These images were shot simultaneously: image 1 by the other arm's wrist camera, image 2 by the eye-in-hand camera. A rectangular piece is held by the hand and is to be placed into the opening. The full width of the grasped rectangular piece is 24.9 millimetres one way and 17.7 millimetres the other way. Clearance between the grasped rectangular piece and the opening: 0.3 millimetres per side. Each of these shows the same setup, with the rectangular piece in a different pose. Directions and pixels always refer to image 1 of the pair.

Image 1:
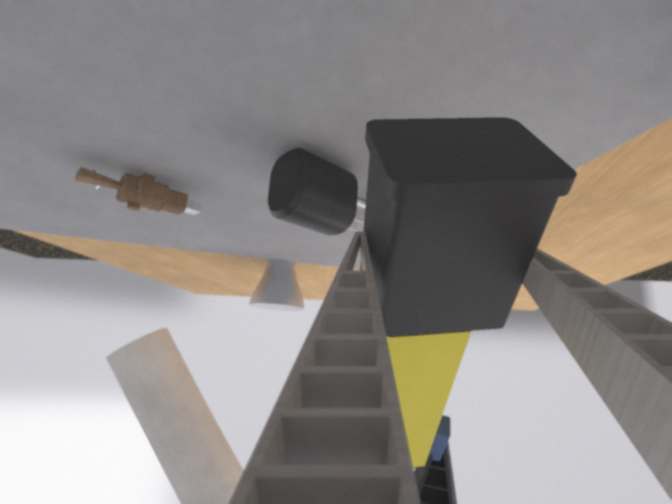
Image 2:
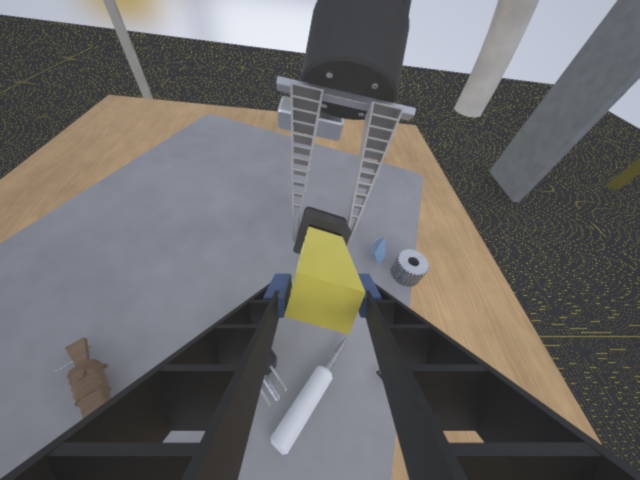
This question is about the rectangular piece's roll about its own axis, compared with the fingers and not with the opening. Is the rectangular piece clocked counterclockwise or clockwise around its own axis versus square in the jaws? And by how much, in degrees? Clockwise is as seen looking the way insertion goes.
18° clockwise
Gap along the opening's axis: 8 mm

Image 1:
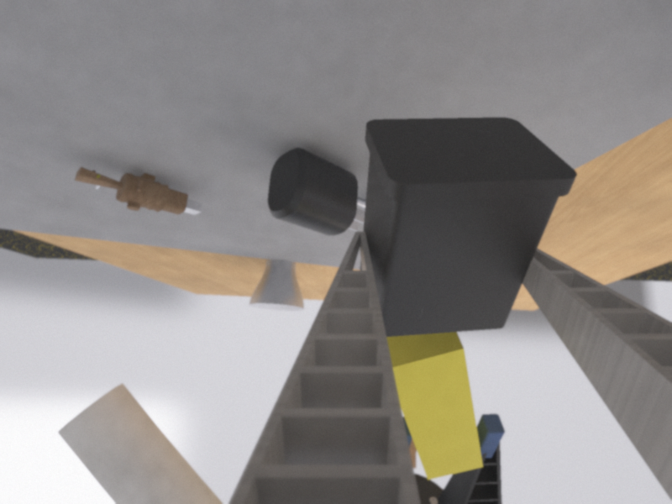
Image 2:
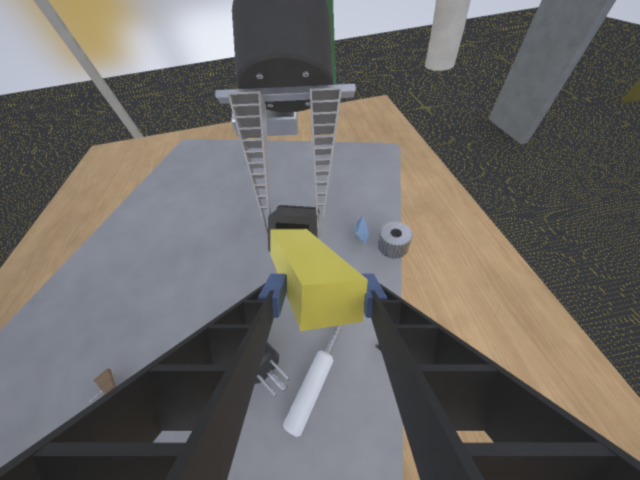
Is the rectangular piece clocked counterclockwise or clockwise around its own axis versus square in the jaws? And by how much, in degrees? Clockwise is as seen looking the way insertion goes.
3° clockwise
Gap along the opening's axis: 20 mm

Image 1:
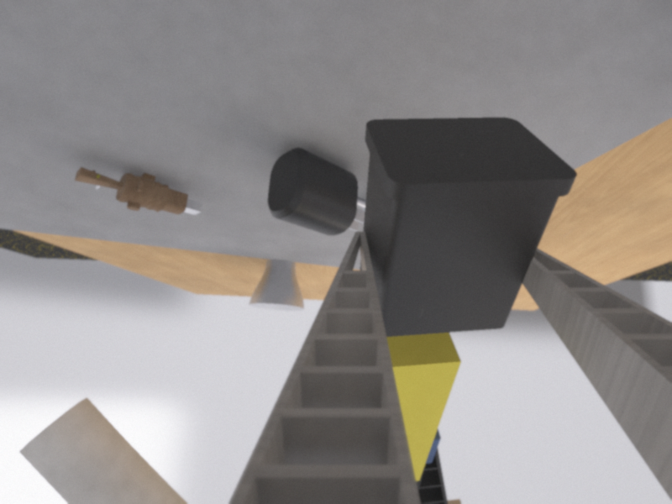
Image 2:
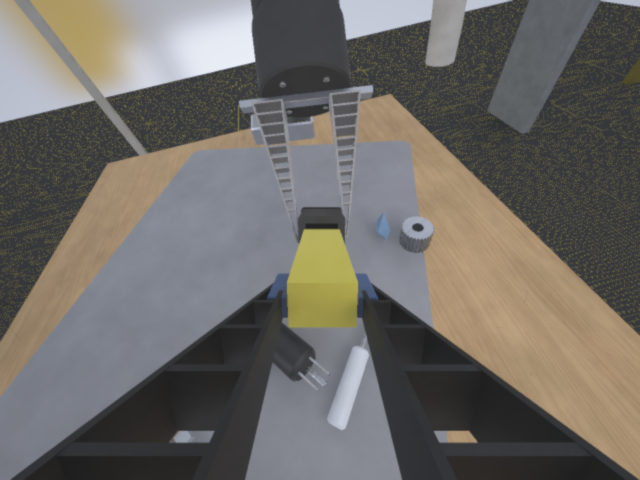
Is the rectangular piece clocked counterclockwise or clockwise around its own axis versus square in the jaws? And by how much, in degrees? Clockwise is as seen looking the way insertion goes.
0°
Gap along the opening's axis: 23 mm

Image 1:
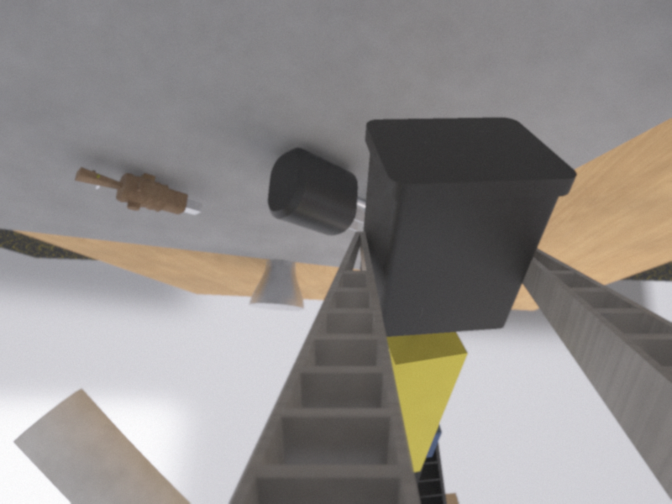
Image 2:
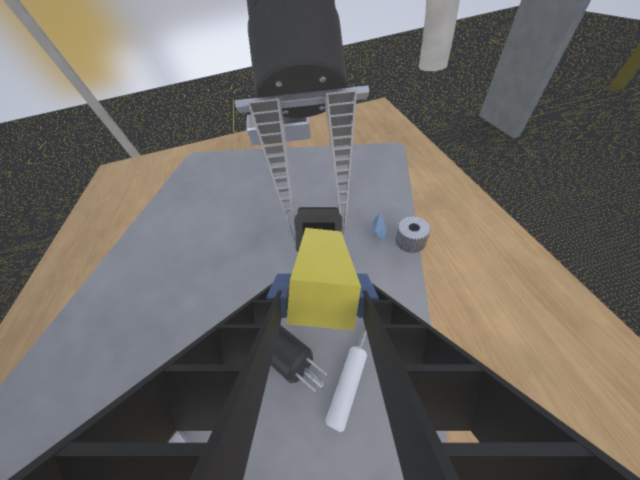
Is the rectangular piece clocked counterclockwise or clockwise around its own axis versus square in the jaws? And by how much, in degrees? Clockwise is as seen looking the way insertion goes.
6° clockwise
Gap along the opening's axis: 21 mm

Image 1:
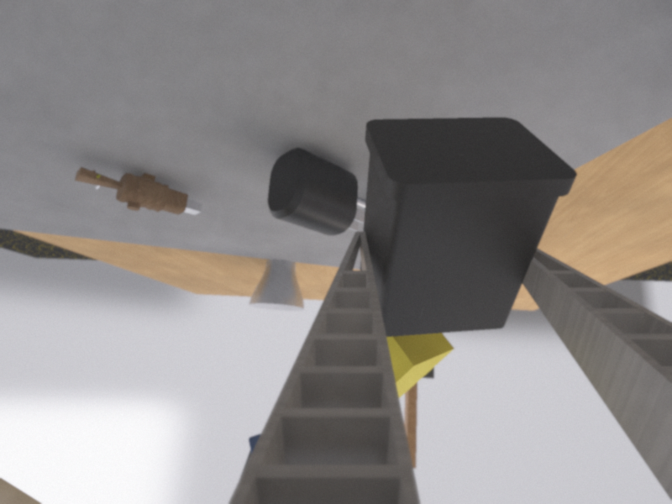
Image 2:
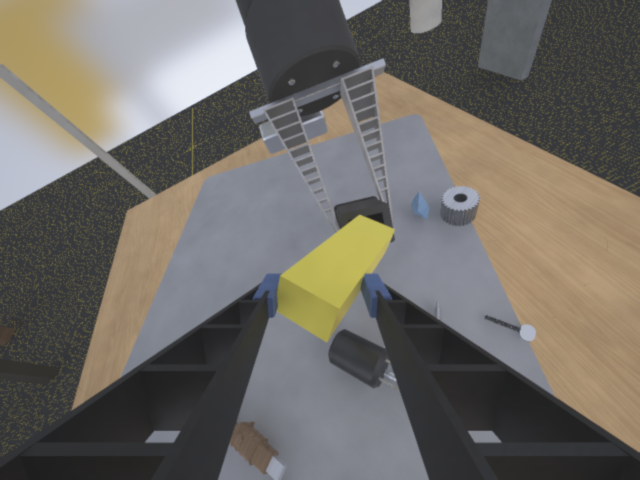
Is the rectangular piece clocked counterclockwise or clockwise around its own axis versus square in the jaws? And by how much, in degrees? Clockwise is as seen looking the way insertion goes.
15° clockwise
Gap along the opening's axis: 18 mm

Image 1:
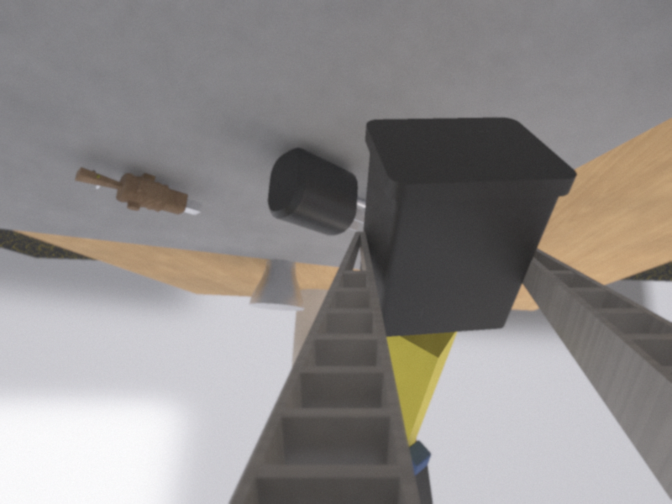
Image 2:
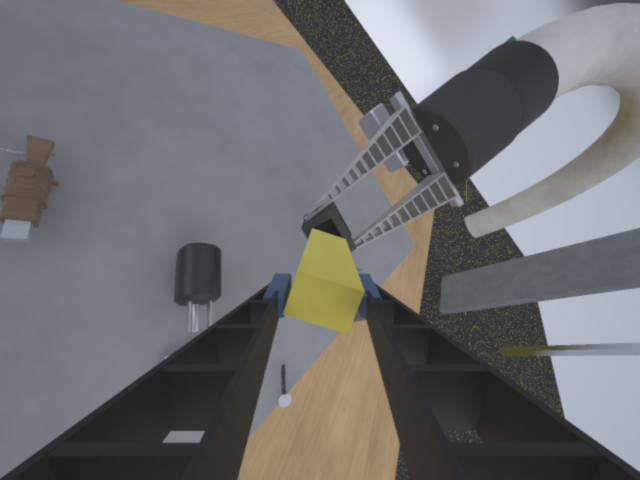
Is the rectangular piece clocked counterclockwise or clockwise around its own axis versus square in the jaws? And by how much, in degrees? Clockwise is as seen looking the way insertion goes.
18° clockwise
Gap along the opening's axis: 16 mm
